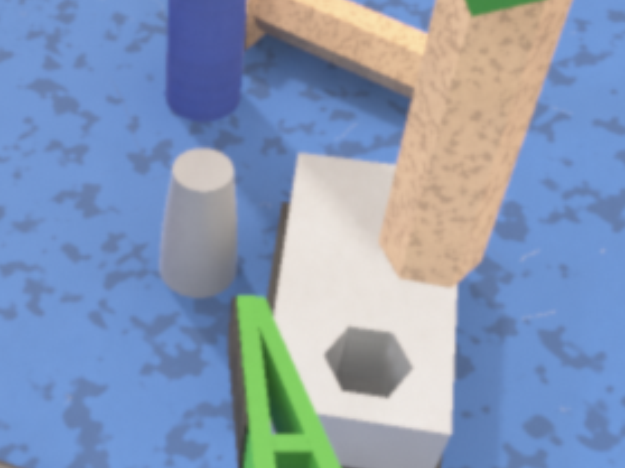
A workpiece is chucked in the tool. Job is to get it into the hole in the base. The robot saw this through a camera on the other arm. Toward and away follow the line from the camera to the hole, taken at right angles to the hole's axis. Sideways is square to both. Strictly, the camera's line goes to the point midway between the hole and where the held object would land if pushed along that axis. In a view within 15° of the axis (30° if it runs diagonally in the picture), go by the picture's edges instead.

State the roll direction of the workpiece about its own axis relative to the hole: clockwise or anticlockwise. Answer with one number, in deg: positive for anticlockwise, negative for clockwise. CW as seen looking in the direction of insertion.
-3

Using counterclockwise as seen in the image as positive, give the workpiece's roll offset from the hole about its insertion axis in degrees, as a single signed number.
-3

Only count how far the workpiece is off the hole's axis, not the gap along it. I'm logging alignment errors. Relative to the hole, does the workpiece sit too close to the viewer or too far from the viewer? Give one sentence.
It sits too close to the viewer.

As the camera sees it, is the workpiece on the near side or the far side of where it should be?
the near side

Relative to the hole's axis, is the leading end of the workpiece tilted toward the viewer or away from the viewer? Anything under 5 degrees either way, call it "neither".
Toward

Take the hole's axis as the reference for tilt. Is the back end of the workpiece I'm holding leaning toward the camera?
No.

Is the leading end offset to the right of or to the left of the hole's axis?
Right

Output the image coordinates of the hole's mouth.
(368, 361)

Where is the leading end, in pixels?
(428, 252)

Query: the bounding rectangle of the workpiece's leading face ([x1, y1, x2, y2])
[380, 219, 477, 288]

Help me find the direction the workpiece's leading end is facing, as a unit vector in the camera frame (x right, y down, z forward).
[0.01, 0.64, 0.77]

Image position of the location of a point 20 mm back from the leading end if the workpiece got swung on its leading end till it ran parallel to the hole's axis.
(452, 180)

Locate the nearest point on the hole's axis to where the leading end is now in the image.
(405, 233)

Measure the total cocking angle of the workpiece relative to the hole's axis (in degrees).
6
